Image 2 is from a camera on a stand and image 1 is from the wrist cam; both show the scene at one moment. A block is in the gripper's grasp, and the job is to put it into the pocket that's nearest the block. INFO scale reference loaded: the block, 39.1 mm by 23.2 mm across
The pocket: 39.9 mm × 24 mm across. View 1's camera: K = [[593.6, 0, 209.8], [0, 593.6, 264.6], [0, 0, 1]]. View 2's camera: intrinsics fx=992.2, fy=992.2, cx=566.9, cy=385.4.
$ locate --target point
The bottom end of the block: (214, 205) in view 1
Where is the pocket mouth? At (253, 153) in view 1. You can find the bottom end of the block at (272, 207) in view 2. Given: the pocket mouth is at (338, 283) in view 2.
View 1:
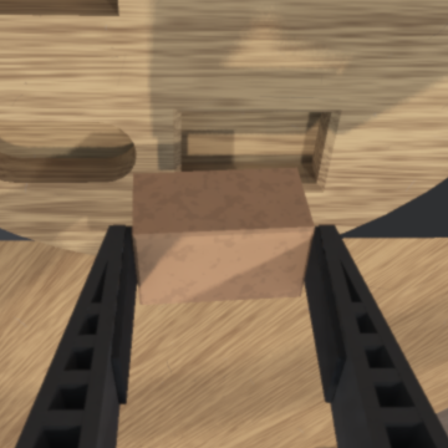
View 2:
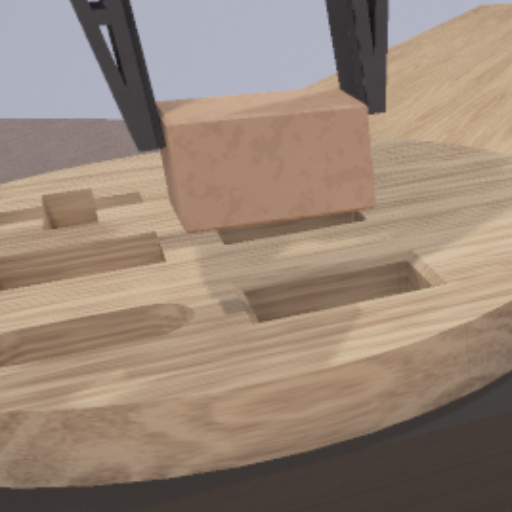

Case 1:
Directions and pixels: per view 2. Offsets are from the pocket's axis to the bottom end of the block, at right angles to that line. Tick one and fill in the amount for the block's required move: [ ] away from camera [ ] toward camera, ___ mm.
Away from camera, 3 mm
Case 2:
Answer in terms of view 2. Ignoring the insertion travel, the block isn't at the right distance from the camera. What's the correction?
Move it farther from the camera.
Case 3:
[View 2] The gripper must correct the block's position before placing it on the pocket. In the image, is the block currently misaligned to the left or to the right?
To the left
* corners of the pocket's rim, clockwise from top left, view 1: (180, 115), (332, 116), (318, 187), (181, 187)
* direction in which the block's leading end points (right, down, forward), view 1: [-0.08, -0.72, 0.68]
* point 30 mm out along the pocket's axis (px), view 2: (318, 154)
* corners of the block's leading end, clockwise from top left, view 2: (174, 206), (345, 184), (372, 208), (188, 233)
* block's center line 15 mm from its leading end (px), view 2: (263, 137)
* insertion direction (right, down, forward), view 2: [0.04, 0.89, 0.46]
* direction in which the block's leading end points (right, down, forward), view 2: [0.00, 0.89, 0.45]
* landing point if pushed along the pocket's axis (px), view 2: (288, 295)
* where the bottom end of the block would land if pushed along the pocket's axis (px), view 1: (210, 157)
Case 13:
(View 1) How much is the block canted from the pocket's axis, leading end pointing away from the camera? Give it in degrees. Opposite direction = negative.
0
